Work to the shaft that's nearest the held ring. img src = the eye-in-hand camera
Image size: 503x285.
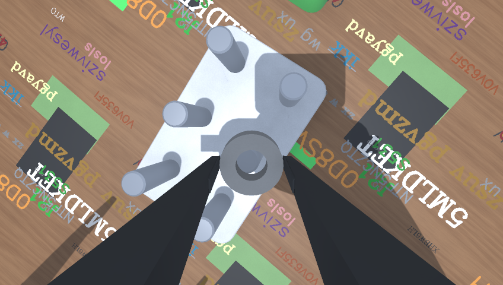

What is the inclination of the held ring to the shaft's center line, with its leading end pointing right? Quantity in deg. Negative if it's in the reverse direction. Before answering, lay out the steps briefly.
Leading end at (251, 159)
10 mm back along its center line: (251, 164)
If it were straight, that would be at (249, 161)
The difference has a component of 1.7 px right
At about 1.8 px/mm, that's 1.7 / 1.8 = 0.9 mm
Its tail end leans asin(0.9 / 10) = 5° that way, so its leading end points left
So: -5
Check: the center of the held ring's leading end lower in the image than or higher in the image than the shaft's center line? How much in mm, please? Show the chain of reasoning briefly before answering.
Leading end at (251, 159), shaft at (245, 160)
Gap along the axis ≈ 4.2 mm
Pushed straight on, it lands at (252, 158)
Its miss has a component of 1.8 px toward the top of the picture
Scale that way ≈ 1.64 px/mm
Offset = 1.8 / 1.64 = 1.1 mm
So: 1.1 mm higher
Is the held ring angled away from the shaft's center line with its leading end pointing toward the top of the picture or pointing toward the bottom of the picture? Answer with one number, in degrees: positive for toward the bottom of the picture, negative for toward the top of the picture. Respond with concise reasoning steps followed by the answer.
Leading end at (251, 159)
10 mm back along its center line: (251, 164)
If it were straight, that would be at (249, 161)
The difference has a component of 2.6 px toward the bottom of the picture
At about 1.79 px/mm, that's 2.6 / 1.79 = 1.5 mm
Its tail end leans asin(1.5 / 10) = 9° that way, so its leading end points toward the top of the picture
So: -9
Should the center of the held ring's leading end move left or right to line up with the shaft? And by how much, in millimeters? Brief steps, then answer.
Leading end at (251, 159), shaft at (245, 160)
Gap along the axis ≈ 4.2 mm
Pushed straight on, it lands at (252, 158)
Its miss has a component of 6.3 px right
Scale that way ≈ 1.64 px/mm
Offset = 6.3 / 1.64 = 3.8 mm
So: 3.8 mm left
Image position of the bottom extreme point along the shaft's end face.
(245, 172)
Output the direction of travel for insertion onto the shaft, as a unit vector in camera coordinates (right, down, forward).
[0.10, -0.06, 0.99]
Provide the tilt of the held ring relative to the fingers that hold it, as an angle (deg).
0
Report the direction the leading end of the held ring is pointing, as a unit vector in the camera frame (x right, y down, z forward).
[0.00, -0.20, 0.98]
